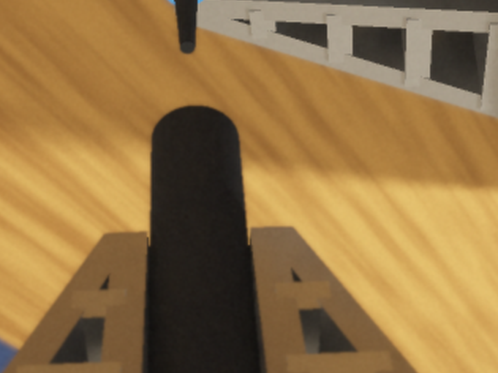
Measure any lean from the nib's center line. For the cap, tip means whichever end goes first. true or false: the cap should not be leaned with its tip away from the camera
true
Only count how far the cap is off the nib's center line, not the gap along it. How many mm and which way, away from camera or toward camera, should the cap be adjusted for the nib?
1.3 mm away from the camera.
